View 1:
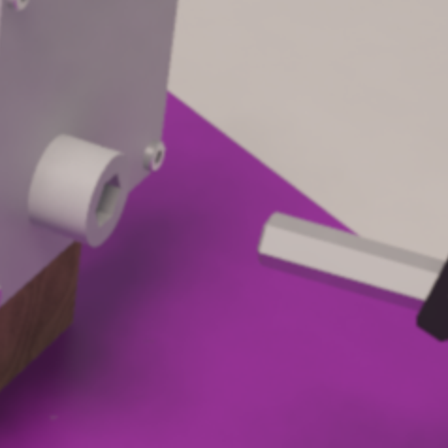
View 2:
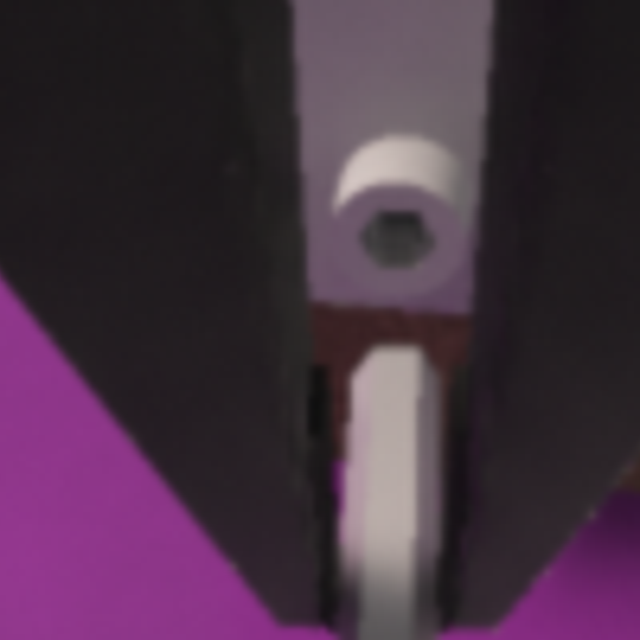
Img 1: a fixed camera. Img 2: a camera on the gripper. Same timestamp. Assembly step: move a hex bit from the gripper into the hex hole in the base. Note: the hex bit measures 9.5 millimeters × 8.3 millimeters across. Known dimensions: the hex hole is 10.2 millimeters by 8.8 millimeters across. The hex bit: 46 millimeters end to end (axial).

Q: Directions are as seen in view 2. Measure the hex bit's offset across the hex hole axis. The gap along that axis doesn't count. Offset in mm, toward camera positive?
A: 1.4 mm
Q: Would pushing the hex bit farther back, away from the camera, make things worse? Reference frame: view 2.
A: No
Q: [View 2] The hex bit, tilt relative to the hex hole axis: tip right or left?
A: left
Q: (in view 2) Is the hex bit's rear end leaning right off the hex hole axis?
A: yes
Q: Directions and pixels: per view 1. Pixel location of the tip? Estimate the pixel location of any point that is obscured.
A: (265, 238)
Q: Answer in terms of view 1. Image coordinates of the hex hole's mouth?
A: (108, 200)
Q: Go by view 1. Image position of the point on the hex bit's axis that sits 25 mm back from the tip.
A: (404, 278)
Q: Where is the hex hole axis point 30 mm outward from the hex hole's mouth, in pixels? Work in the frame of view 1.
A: (263, 252)
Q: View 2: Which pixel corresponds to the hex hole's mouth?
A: (397, 240)
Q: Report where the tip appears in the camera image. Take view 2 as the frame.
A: (396, 374)
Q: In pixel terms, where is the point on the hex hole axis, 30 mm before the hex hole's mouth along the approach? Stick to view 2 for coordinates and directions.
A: (369, 385)
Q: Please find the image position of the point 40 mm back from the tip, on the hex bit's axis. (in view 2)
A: (386, 638)
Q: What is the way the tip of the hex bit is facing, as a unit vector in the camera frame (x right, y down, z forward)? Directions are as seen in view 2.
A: [0.03, -0.76, 0.65]
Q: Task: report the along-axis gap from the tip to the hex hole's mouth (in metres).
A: 0.0290 m
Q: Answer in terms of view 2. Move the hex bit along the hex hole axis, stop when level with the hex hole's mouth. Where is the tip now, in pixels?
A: (420, 234)
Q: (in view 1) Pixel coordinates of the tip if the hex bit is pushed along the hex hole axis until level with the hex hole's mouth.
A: (116, 188)
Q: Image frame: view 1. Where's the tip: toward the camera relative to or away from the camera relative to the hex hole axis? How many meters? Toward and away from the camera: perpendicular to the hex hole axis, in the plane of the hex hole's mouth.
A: away, 0.0019 m
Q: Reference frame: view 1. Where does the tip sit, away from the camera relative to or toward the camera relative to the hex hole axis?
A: away
